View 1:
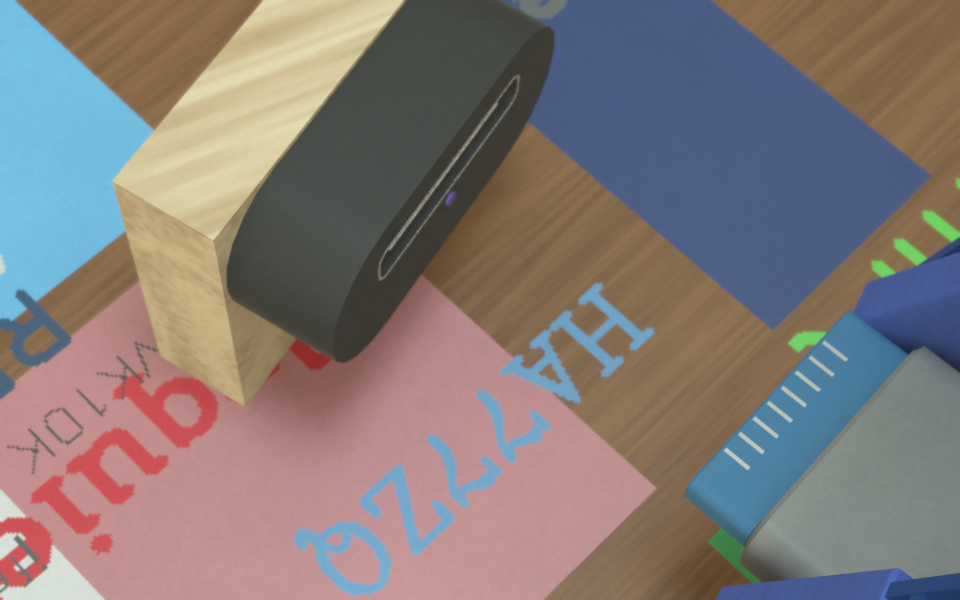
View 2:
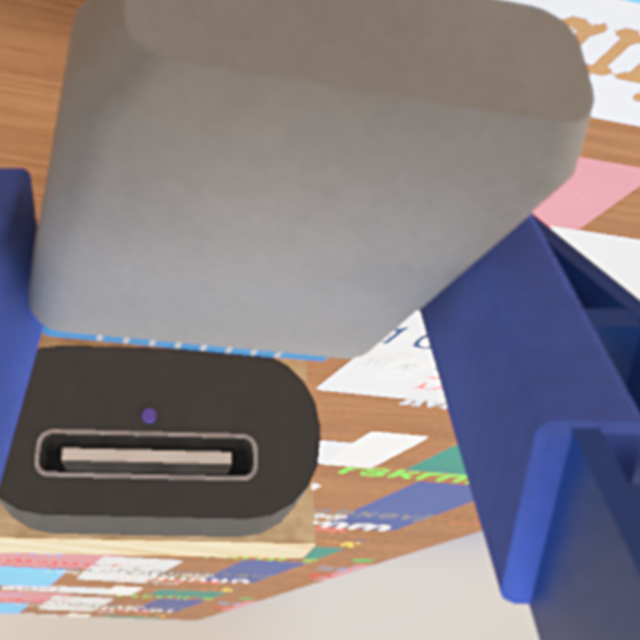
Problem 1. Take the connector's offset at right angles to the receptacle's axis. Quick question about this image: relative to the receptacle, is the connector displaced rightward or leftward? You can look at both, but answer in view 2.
It's displaced rightward.

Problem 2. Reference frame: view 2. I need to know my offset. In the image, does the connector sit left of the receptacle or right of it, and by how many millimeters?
Right of it, 4.7 mm

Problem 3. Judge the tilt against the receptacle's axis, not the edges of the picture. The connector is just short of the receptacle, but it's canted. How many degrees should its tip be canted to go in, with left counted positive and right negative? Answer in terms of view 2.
-10°

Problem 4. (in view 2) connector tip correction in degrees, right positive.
10

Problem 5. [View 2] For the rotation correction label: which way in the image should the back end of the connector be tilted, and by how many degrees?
Left, 10°

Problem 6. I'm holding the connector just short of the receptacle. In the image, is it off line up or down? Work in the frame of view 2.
up
